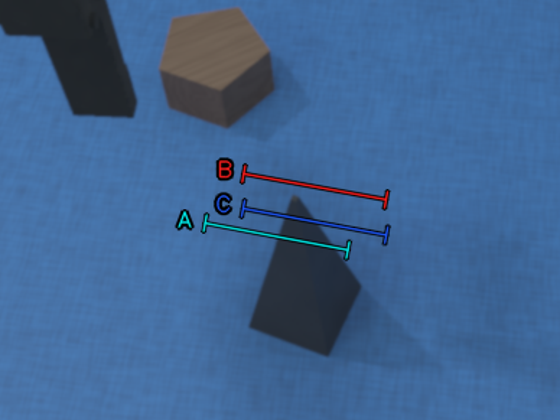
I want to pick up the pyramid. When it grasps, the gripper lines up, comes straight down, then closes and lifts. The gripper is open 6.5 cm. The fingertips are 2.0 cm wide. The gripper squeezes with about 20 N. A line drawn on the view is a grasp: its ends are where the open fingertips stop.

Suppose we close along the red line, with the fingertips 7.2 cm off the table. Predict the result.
The fingers miss it, and close on air.
